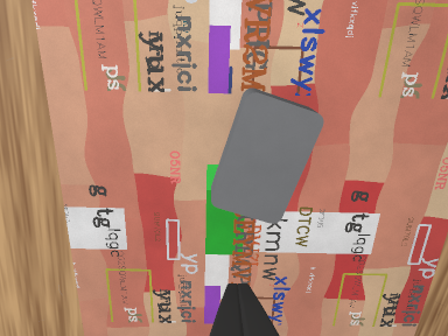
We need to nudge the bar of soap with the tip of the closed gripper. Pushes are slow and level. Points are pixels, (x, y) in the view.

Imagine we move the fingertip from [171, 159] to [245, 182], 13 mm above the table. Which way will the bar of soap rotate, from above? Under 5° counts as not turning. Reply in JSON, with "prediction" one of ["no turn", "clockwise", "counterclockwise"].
{"prediction": "counterclockwise"}
